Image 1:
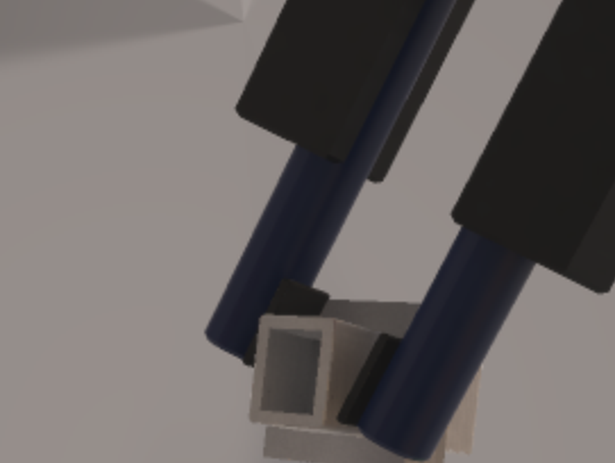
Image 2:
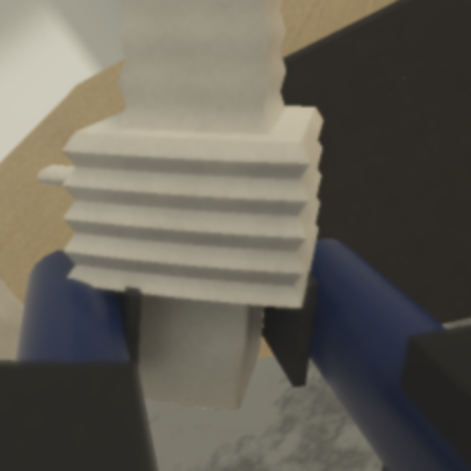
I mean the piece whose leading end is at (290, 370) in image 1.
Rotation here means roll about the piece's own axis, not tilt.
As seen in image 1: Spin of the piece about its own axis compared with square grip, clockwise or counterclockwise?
counterclockwise

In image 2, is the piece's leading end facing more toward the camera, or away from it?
away
